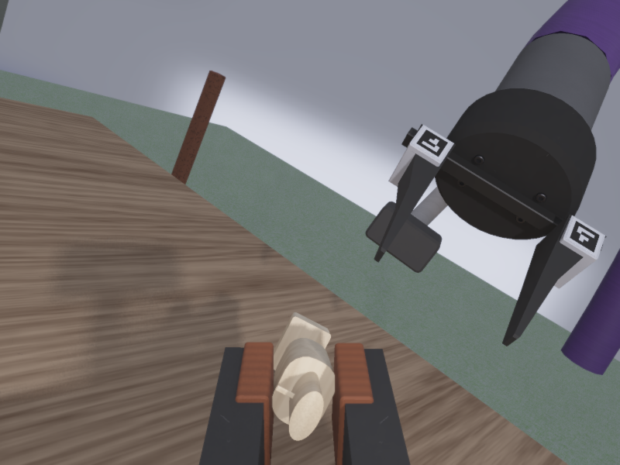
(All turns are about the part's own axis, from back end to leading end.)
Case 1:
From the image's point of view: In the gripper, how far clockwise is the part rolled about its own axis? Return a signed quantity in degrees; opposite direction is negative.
26.6
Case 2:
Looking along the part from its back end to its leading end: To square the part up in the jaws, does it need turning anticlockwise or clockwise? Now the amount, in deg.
26.6° anticlockwise
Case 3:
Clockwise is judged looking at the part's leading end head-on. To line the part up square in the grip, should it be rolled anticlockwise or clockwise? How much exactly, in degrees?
26.6° clockwise
